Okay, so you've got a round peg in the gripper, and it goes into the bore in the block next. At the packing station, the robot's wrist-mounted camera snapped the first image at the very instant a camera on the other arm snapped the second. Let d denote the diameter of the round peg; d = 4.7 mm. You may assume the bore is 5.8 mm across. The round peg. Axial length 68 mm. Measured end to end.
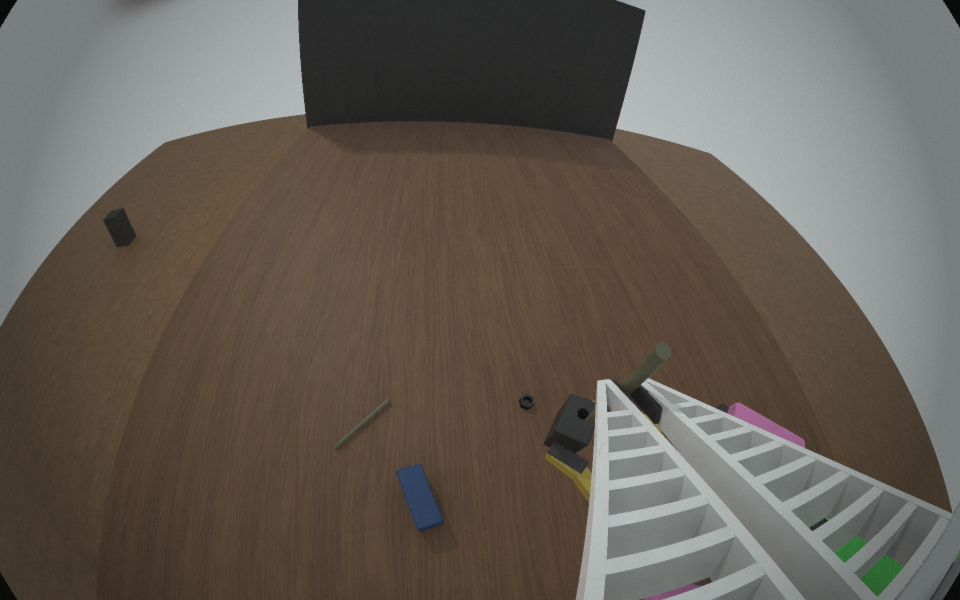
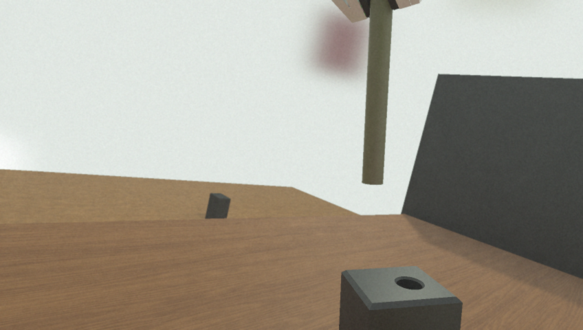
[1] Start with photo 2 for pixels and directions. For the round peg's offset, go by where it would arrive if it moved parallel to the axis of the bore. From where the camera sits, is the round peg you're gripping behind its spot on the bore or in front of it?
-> In front
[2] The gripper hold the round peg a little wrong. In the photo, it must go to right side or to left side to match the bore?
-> Right side
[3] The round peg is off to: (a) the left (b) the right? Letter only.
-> a
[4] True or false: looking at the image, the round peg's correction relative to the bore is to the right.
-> True
